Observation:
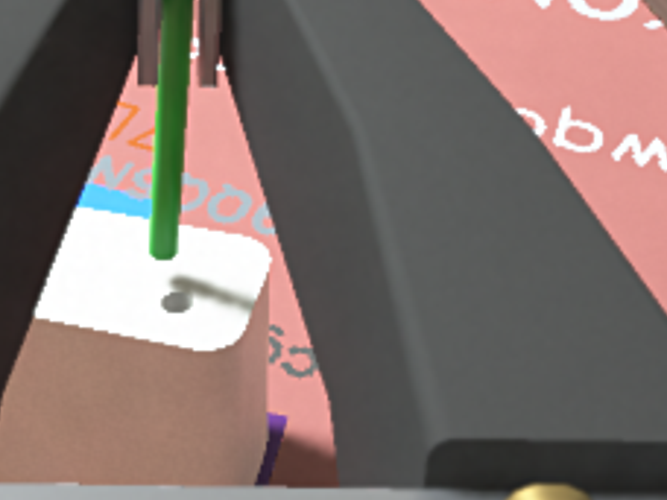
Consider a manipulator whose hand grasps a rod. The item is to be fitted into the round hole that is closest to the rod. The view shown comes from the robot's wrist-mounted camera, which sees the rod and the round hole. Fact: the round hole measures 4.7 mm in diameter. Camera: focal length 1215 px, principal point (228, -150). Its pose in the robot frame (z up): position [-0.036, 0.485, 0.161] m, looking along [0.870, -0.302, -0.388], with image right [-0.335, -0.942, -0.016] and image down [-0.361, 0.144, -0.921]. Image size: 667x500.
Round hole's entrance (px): (176, 302)
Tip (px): (162, 253)
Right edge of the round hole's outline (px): (193, 302)
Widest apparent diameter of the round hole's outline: 33 px
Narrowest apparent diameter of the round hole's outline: 22 px
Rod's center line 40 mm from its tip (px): (177, 11)
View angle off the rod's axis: 49°
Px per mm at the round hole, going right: 7.1
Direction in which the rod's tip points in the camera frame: [-0.07, 0.92, 0.38]
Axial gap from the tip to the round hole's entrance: 4 mm
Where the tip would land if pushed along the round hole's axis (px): (163, 276)
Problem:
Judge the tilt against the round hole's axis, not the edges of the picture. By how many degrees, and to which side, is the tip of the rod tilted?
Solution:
4° to the left
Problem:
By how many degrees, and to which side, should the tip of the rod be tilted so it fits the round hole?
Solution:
4° to the right
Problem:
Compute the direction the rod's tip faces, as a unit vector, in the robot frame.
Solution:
[0.02, 0.09, -1.00]
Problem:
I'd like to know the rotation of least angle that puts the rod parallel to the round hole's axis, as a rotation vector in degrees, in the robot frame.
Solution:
[-2, 4, 0]
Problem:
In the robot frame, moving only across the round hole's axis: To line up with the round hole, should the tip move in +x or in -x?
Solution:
-x
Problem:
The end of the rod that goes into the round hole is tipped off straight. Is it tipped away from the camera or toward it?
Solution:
away
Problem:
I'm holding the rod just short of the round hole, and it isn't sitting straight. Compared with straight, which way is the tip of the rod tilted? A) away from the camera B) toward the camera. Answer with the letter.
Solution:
A
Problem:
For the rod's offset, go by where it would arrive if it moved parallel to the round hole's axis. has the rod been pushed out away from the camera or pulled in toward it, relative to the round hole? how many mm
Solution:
pushed out away from the camera, 6 mm
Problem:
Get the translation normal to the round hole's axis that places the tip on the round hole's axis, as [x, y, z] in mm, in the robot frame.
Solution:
[-6.0, -0.2, 0.4]
